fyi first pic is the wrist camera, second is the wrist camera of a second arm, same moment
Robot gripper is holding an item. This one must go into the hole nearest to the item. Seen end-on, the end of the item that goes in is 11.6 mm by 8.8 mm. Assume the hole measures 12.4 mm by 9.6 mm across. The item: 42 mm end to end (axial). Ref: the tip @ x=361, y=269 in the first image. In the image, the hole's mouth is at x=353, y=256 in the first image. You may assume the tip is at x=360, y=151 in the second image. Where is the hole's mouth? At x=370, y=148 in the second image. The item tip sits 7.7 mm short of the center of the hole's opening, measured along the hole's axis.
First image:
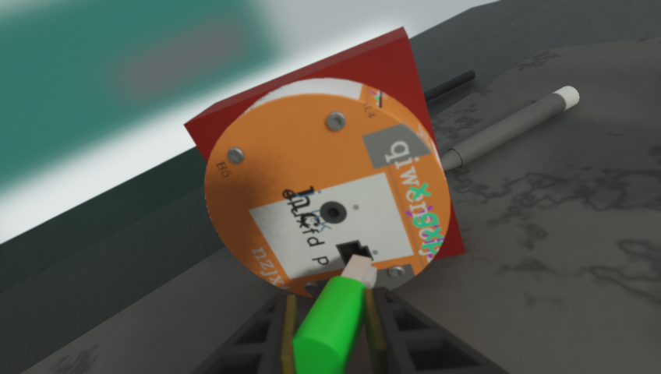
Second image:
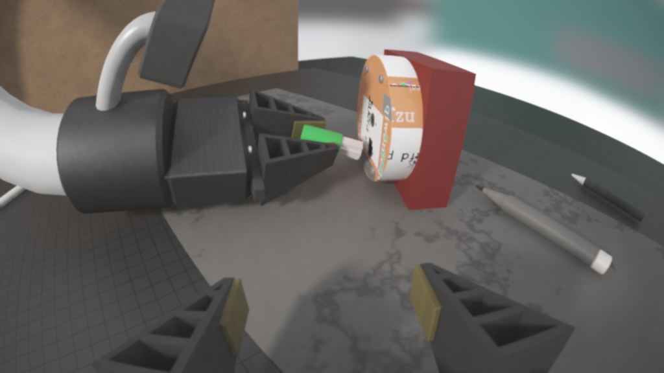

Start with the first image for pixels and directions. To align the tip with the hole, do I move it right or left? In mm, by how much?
left, 4 mm
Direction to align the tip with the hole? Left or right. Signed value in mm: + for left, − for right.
4
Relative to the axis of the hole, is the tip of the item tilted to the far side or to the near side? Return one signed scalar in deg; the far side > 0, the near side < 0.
9
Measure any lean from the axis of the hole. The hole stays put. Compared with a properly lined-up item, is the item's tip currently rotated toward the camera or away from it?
The tip is rotated 9° away from the camera.
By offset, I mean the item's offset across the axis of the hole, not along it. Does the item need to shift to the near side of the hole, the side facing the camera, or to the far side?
far
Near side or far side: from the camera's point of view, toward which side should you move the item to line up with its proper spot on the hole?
Far side
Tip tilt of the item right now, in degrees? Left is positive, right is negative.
-14°
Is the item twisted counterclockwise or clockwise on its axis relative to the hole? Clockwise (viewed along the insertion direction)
clockwise
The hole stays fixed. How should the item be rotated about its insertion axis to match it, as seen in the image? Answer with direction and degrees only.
counterclockwise 20 degrees
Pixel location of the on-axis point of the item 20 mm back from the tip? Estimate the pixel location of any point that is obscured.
x=343, y=305
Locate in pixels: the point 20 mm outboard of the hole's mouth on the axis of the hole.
x=348, y=297
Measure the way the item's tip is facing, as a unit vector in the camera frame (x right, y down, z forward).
[0.36, -0.33, 0.87]
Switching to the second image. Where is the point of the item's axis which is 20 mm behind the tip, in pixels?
x=332, y=143
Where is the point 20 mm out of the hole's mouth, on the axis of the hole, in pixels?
x=342, y=148
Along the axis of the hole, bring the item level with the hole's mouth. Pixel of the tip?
x=371, y=150
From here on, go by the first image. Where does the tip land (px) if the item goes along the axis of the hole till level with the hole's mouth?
x=362, y=255
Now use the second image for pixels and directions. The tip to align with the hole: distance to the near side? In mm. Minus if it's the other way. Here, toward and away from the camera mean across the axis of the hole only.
-3
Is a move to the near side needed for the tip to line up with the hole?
no
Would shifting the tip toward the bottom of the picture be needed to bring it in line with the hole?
no
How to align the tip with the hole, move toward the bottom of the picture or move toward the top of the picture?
up
